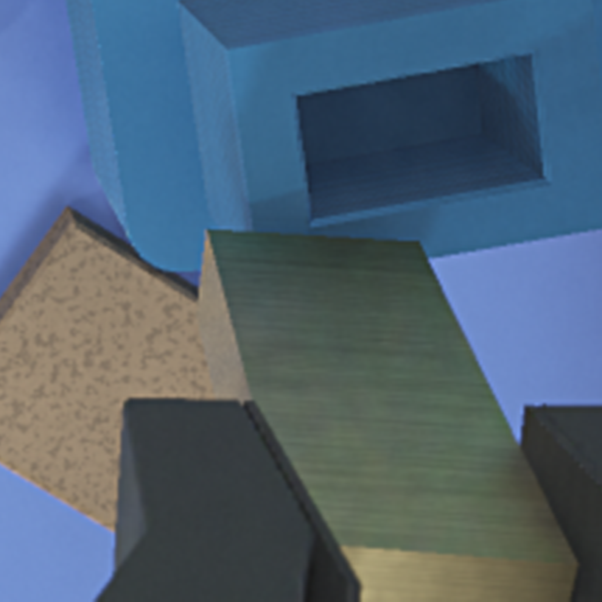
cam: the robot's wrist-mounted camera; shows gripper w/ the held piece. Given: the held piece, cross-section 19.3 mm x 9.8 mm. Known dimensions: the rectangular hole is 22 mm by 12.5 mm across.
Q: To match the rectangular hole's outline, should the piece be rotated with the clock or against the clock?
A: against

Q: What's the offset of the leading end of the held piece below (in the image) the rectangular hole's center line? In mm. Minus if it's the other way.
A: 13

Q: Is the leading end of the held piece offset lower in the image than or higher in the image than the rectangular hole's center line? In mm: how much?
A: lower, 13 mm

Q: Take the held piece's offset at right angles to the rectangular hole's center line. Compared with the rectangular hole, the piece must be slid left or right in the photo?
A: Right

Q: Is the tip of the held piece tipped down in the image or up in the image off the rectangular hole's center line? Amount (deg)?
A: up, 11°

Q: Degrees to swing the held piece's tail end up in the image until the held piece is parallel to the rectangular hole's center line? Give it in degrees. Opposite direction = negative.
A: 11

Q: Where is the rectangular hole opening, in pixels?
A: [422, 139]

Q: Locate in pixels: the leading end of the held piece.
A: [305, 279]

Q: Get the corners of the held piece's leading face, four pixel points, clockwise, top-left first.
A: [206, 228], [419, 241], [403, 329], [196, 315]

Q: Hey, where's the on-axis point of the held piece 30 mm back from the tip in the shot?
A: [385, 506]

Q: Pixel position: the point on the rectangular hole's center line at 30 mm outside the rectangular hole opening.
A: [581, 270]

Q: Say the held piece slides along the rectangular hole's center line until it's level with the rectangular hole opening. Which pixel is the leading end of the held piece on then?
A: [299, 270]

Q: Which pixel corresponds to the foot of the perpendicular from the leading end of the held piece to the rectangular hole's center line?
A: [431, 146]
